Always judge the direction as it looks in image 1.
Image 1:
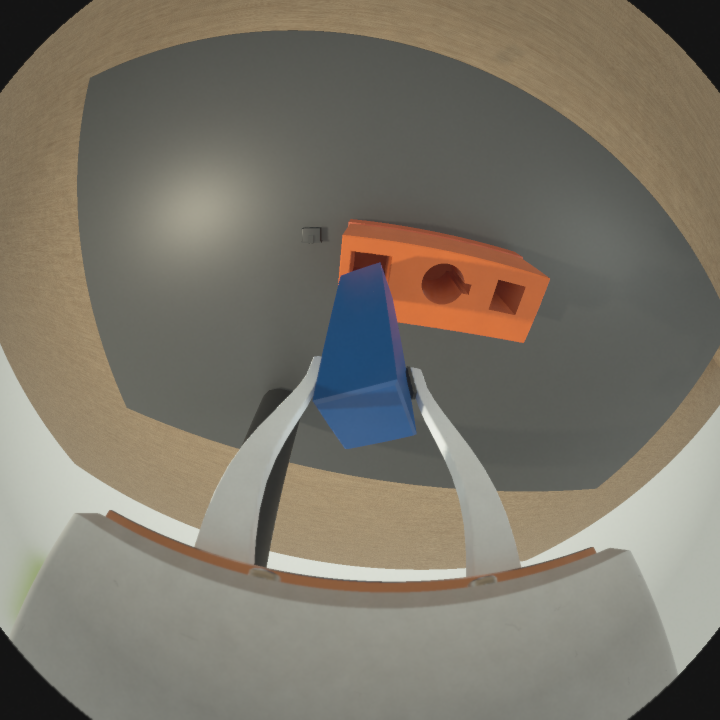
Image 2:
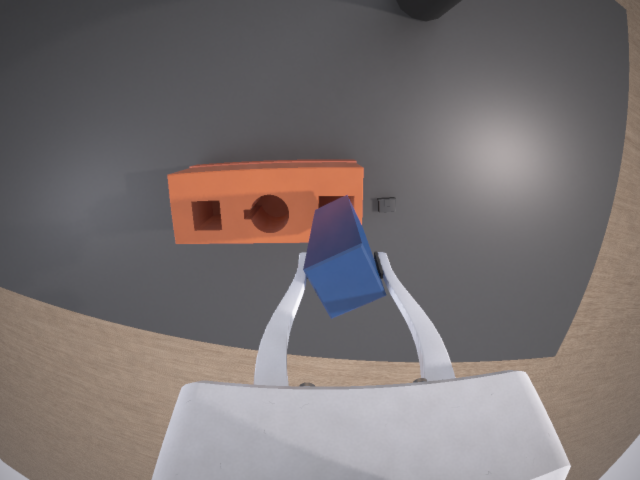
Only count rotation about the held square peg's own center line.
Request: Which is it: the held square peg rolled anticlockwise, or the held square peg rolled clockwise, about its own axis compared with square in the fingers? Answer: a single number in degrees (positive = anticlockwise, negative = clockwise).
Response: 27

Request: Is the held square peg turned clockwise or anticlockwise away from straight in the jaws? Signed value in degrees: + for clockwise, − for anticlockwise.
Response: -27
